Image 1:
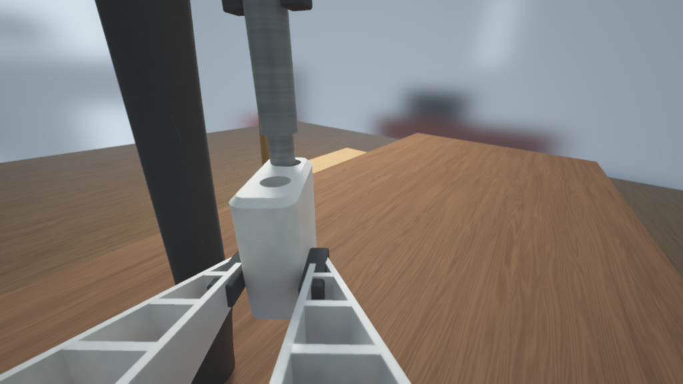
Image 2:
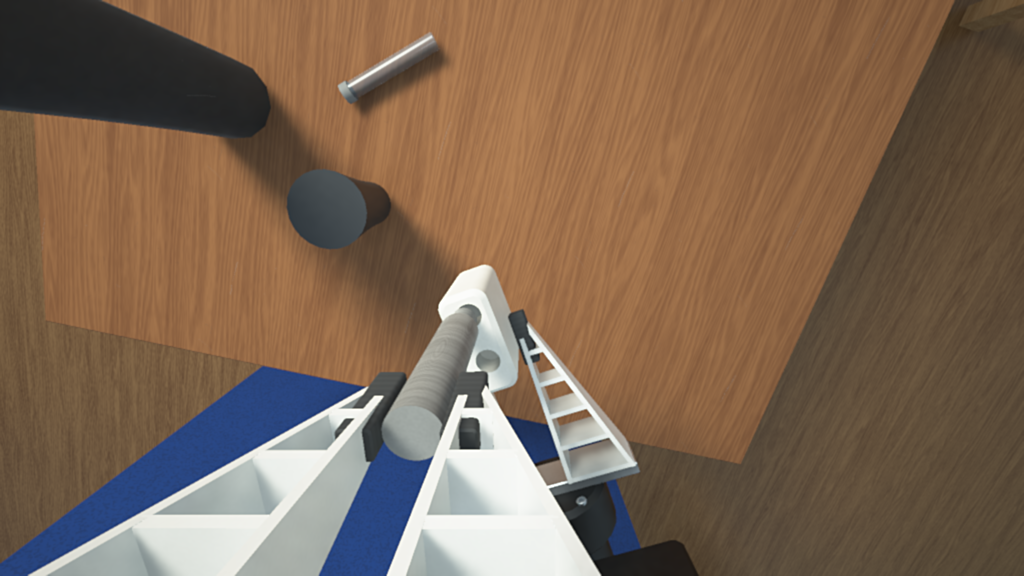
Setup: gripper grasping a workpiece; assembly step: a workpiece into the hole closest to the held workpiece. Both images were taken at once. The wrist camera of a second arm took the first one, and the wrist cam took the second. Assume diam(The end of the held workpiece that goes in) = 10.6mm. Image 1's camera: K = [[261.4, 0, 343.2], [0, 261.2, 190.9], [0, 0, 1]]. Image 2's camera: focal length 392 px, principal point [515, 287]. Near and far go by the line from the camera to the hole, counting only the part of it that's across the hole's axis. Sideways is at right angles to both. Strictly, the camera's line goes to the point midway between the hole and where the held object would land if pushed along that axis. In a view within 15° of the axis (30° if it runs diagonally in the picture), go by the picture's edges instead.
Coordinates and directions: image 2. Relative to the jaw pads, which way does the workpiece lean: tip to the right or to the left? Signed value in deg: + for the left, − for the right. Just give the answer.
-1

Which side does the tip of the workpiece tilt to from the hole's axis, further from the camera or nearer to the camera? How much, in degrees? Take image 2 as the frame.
0 degrees

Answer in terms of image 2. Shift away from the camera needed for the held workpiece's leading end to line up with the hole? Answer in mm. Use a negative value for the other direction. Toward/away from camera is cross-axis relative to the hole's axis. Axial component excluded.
-2.0

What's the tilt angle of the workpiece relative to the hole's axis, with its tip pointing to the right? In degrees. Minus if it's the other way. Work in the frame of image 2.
0

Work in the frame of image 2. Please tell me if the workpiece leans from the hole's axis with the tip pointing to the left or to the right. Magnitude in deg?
0 degrees

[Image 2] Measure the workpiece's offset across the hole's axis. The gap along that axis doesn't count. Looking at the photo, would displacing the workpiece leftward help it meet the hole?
No

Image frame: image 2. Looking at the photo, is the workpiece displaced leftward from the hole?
Yes

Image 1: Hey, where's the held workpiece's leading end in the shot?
[283, 162]

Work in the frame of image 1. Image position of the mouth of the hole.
[288, 162]

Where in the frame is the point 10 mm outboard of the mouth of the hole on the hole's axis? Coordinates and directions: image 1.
[286, 139]

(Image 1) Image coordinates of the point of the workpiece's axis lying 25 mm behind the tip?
[276, 101]

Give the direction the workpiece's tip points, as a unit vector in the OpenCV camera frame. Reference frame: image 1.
[0.01, 0.92, 0.40]

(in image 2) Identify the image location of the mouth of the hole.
[469, 316]

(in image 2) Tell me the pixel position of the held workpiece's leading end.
[464, 319]

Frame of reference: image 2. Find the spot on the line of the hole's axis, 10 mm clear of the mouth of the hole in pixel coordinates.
[465, 324]

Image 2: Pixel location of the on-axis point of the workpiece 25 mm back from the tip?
[453, 343]

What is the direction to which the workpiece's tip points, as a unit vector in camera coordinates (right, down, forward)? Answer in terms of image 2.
[0.03, -0.27, 0.96]

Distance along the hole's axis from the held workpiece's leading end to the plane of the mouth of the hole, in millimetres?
0.2 mm

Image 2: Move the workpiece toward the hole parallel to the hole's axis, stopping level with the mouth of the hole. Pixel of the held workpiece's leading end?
[464, 319]

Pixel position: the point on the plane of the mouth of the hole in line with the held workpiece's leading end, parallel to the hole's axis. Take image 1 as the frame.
[283, 163]
